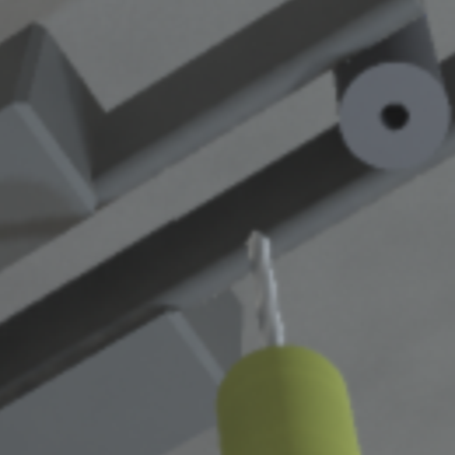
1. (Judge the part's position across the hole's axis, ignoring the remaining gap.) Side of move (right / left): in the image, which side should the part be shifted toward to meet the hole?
Right
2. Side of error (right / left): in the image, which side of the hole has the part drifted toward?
Left
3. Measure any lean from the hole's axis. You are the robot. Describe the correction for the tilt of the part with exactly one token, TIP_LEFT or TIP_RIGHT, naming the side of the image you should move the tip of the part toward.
TIP_RIGHT
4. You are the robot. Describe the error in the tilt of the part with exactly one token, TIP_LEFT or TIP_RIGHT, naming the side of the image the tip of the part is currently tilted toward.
TIP_LEFT
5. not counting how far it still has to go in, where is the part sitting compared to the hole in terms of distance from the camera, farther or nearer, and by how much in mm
farther, 8 mm
